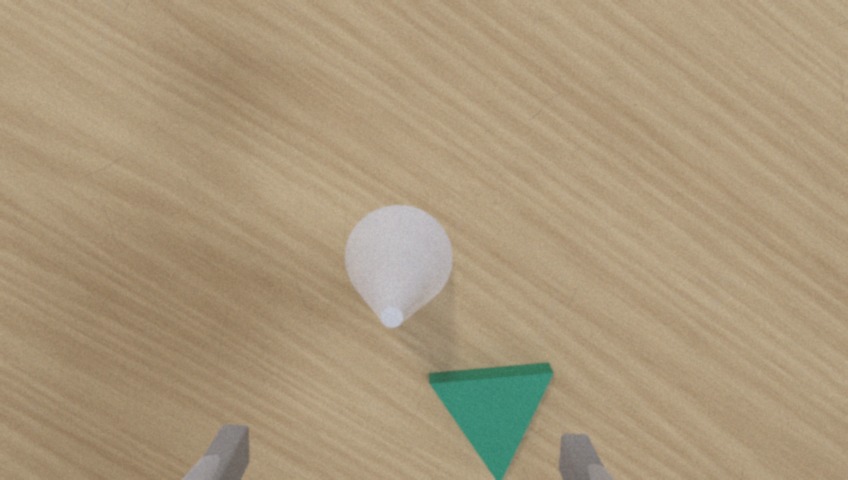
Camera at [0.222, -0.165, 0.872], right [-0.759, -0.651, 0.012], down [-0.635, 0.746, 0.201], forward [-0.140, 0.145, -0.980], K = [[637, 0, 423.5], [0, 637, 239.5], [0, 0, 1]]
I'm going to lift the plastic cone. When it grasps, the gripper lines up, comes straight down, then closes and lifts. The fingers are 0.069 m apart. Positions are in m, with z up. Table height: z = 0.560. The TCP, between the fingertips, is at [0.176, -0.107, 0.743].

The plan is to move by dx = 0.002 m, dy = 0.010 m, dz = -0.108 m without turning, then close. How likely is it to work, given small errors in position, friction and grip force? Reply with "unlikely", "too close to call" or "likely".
too close to call
